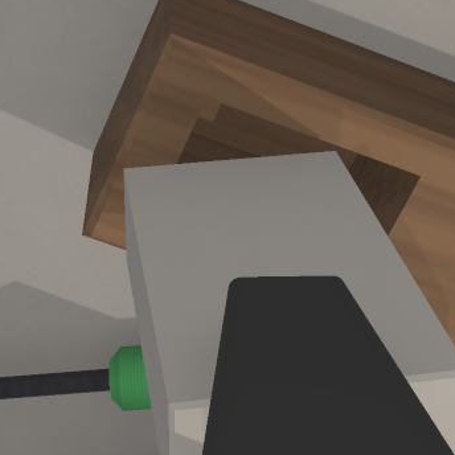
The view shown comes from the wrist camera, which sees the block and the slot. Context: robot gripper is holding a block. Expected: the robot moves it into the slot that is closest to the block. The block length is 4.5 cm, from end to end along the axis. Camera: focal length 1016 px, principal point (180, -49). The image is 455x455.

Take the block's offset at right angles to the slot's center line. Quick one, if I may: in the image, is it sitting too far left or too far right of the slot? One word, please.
left
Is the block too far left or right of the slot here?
left
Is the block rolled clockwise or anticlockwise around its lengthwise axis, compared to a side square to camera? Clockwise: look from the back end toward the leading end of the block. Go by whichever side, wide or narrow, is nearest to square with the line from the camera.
Clockwise
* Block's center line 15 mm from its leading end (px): (253, 265)
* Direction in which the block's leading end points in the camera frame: [-0.15, -0.30, 0.94]
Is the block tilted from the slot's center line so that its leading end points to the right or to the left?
Left
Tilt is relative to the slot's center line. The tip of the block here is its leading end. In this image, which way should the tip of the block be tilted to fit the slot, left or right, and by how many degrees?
Right, 7.8 degrees
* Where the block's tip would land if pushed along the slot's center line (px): (228, 188)
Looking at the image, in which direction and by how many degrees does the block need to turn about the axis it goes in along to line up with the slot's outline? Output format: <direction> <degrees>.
clockwise 22.7
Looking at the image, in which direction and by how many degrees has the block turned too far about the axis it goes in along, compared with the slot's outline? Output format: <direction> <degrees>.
counterclockwise 22.7
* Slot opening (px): (289, 188)
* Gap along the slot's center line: 3.8 mm
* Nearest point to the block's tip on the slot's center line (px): (292, 203)
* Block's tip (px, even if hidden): (230, 202)
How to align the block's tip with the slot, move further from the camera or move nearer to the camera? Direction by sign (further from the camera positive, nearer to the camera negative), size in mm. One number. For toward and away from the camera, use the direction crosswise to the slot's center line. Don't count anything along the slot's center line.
1.6
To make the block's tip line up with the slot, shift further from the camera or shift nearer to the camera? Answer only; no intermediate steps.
Further
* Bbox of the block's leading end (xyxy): [126, 152, 331, 253]
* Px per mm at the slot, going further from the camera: 6.1
